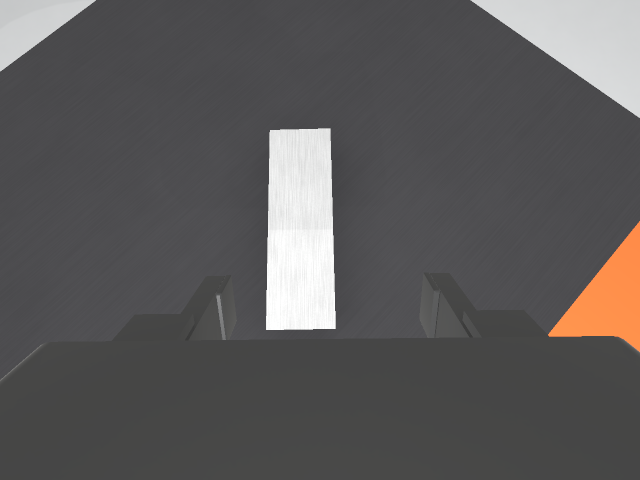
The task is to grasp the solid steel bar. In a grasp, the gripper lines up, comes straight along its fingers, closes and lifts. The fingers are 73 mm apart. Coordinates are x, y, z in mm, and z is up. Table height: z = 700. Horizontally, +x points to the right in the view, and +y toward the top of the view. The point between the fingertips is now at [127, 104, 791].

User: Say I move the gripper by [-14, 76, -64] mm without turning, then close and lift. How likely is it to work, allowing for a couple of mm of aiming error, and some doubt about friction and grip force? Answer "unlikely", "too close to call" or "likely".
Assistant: too close to call

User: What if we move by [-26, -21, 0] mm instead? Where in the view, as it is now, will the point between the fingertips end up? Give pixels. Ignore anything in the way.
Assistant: [259, 354]

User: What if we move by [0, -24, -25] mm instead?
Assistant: [327, 355]

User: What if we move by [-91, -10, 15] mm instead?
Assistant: [66, 323]

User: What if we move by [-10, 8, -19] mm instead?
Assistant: [304, 283]

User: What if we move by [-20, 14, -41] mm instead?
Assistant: [288, 275]

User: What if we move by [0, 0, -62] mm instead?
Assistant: [327, 306]

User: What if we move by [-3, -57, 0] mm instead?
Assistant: [318, 459]

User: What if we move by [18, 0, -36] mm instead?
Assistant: [363, 303]
